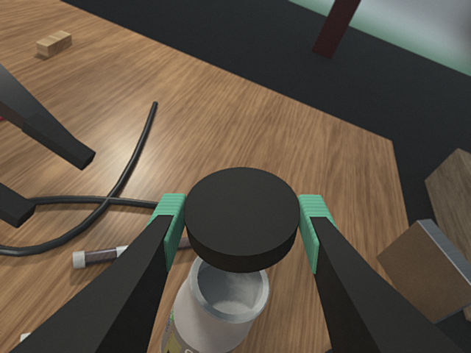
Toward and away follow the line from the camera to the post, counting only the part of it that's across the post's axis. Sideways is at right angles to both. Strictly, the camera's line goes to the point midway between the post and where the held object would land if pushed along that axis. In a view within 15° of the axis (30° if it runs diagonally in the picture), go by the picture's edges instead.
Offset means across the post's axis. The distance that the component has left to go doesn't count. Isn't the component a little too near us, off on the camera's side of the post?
No
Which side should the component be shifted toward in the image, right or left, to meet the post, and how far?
Right, 7 mm
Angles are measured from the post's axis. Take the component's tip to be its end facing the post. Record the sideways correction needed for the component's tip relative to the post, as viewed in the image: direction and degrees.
Left, 16°
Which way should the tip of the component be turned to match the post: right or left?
Left
